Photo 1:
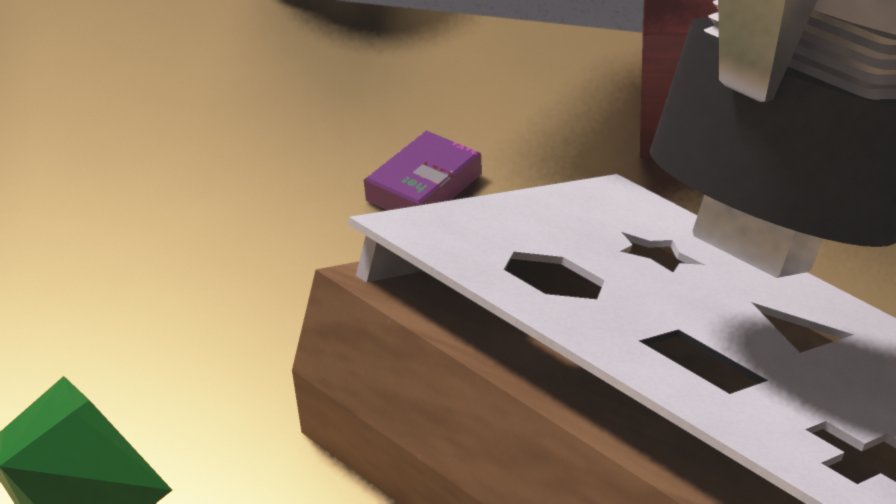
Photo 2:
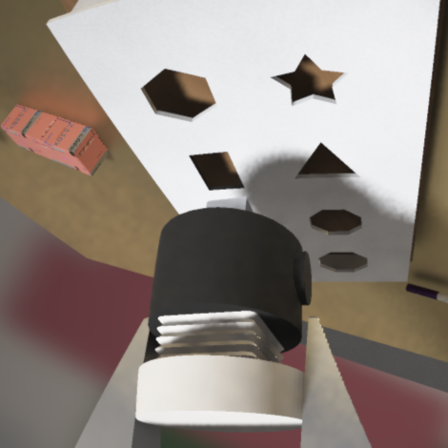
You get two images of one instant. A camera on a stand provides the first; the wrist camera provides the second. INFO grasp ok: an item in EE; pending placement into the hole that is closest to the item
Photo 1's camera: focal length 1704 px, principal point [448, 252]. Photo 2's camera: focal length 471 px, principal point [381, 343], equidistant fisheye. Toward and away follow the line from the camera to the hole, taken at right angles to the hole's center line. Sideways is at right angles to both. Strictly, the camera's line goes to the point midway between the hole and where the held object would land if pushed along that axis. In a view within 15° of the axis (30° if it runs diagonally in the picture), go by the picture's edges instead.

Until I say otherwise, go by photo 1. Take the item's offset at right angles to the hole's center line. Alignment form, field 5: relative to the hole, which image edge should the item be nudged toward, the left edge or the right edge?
Left edge
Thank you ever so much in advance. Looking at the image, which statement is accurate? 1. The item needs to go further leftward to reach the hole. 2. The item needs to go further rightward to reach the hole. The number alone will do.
1
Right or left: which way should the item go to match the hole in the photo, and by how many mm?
Left, 1.8 mm
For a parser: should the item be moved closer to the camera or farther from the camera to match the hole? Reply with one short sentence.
It should be moved closer to the camera.
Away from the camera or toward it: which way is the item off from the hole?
away
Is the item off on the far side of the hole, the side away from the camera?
Yes
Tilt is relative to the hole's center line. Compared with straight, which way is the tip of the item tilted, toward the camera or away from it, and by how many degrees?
Toward the camera, 3°
